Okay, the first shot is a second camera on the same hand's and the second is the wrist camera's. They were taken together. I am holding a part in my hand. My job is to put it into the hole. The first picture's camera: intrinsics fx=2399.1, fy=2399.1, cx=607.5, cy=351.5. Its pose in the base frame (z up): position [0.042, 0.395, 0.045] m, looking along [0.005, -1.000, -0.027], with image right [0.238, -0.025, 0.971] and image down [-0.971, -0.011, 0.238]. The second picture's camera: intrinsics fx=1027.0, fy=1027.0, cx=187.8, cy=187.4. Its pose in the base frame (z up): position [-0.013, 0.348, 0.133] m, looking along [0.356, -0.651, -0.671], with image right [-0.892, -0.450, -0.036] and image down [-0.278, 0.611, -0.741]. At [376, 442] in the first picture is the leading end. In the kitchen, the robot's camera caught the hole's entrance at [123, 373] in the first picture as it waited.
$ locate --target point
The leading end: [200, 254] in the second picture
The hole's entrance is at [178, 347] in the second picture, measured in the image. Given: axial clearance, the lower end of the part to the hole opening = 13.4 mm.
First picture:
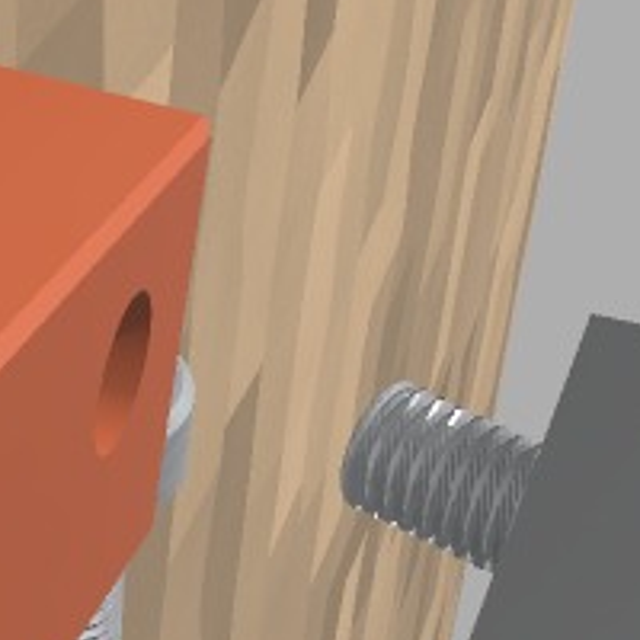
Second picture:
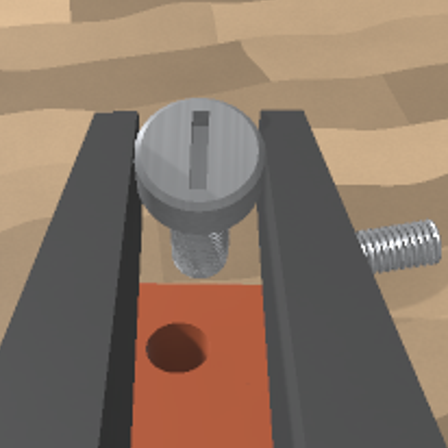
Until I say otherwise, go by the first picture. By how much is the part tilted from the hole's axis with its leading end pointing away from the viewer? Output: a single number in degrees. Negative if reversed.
17

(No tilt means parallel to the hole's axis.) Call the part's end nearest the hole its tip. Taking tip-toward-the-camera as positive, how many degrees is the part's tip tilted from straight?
-17 degrees

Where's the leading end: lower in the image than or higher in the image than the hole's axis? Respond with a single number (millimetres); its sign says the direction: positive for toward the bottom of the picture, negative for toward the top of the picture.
0.4

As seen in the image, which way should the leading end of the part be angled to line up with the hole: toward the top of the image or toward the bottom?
bottom

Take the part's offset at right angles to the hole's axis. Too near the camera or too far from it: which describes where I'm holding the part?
Too far from it.

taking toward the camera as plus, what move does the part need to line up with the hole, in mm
+6.7 mm
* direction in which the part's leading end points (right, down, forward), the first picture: [-0.87, -0.39, 0.32]
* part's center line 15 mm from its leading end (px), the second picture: [199, 204]
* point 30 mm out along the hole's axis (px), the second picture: [167, 194]
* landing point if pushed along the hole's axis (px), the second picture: [202, 317]
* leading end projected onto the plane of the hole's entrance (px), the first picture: [147, 385]

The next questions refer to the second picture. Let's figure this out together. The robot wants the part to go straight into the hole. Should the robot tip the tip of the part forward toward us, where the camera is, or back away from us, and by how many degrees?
Forward toward us, 20 degrees.

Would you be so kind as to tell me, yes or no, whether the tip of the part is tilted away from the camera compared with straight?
Yes

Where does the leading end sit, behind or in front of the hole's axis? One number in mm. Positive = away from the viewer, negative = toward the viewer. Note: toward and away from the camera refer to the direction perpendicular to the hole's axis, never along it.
5.5

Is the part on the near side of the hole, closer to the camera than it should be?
No
